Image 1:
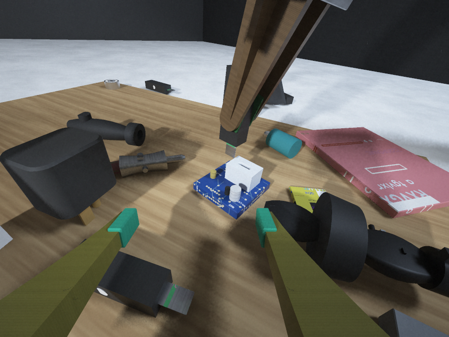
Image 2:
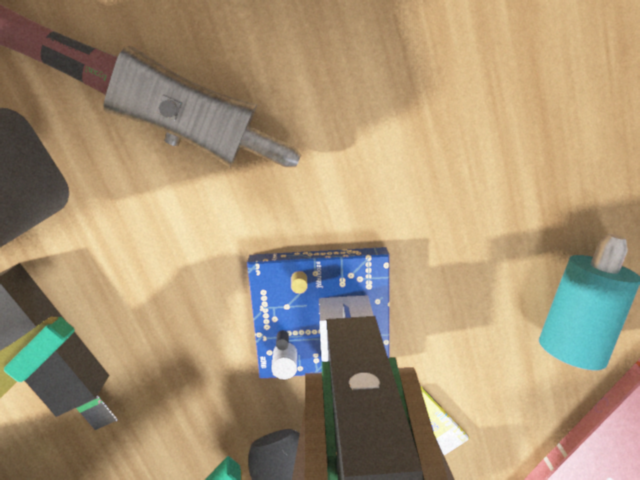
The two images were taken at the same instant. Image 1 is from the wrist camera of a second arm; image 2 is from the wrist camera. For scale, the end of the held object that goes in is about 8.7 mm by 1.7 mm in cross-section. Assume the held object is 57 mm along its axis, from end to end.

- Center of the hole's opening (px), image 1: (244, 165)
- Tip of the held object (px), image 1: (230, 155)
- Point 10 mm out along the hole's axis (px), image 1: (247, 153)
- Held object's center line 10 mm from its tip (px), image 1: (232, 143)
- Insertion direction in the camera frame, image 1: [-0.07, 0.80, 0.60]
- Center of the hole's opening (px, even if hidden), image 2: (348, 354)
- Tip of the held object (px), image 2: (346, 317)
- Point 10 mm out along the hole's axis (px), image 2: (351, 376)
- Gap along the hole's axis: 2.4 mm
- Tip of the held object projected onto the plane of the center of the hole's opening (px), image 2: (345, 312)
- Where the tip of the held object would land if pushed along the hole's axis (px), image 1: (230, 158)

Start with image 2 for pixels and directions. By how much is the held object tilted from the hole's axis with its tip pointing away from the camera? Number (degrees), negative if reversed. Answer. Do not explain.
-1.1

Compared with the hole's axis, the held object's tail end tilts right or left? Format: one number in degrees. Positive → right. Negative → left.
+0.9

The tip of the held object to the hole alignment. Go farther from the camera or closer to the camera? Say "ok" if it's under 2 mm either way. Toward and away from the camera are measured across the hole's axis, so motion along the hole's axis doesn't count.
Farther

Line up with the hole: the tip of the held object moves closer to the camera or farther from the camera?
Farther

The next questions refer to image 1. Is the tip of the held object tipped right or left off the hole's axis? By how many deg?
1.4° left

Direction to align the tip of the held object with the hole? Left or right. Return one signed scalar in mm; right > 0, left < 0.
+11.2

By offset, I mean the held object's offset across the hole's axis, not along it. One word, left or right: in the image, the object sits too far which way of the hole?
left
